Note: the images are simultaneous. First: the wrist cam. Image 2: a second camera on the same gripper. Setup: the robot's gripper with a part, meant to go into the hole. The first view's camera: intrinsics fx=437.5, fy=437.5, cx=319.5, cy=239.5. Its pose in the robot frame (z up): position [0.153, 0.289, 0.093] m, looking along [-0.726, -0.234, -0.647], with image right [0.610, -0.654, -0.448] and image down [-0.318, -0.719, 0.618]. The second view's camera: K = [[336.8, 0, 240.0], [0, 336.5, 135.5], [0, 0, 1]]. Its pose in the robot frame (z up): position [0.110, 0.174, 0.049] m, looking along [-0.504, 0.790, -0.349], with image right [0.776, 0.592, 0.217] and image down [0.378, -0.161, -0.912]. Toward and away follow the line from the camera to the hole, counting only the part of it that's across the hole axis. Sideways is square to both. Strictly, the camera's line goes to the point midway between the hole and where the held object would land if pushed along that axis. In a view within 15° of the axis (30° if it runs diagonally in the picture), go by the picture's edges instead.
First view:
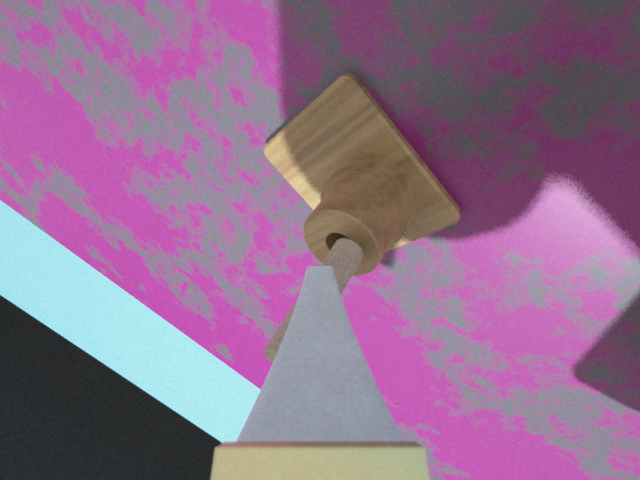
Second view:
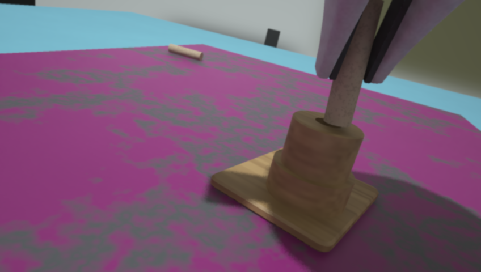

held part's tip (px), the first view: (349, 250)
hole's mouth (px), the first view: (339, 245)
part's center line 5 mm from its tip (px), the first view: (339, 265)
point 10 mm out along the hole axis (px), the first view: (320, 274)
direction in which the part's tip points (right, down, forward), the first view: [0.46, -0.66, 0.58]
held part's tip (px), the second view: (337, 122)
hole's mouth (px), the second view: (328, 122)
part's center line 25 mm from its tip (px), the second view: (362, 23)
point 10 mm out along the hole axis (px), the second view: (340, 87)
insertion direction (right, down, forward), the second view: [-0.22, 0.91, 0.35]
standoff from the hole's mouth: 1.3 mm
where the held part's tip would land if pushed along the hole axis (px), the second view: (335, 127)
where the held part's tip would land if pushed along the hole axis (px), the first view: (351, 246)
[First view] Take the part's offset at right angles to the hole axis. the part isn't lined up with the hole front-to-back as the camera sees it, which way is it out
forward, toward the camera
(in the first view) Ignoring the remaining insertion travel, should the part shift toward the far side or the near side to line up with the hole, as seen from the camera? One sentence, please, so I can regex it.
It should shift toward the far side.
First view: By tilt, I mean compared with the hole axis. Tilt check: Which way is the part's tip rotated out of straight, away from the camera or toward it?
The tip is rotated 5° toward the camera.
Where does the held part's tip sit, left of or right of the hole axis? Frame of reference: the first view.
right
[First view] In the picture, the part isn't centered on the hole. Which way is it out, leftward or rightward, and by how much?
Rightward, 2.4 mm
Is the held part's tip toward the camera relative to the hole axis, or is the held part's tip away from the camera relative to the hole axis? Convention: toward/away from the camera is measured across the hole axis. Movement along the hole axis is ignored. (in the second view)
toward
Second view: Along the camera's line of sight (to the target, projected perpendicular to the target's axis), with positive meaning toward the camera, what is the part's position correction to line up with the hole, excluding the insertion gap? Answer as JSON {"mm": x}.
{"mm": -2.2}
